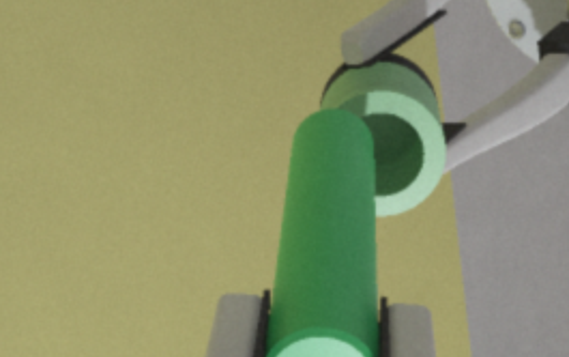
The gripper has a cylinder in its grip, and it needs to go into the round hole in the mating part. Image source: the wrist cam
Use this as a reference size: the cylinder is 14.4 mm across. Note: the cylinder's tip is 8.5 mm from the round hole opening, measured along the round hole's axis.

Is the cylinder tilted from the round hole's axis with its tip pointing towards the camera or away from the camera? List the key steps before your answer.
If it were straight, the cylinder would be seen about 20° from end-on
It's seen about 22° from end-on
Its rear end leans 22 - 20 = 2° away from the camera, so its tip points towards the camera
Answer: Towards

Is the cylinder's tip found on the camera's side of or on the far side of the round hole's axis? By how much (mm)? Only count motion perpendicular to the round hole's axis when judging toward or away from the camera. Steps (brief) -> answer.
Tip at (333, 146), round hole at (380, 155)
Gap along the axis ≈ 8.5 mm
Pushed straight in, it lands at (334, 129)
Its miss has a component of 25.2 px towards the camera
Scale that way ≈ 5.22 px/mm
Offset = 25.2 / 5.22 = 4.8 mm
Answer: 4.8 mm to the camera's side
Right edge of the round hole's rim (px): (424, 155)
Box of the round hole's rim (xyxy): [336, 112, 424, 196]
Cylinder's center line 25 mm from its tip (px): (329, 206)
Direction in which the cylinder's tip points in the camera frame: [0.01, -0.55, 0.83]
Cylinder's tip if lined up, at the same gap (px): (381, 172)
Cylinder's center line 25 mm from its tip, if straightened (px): (329, 200)
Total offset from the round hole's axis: 9.9 mm
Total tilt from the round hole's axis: 2°
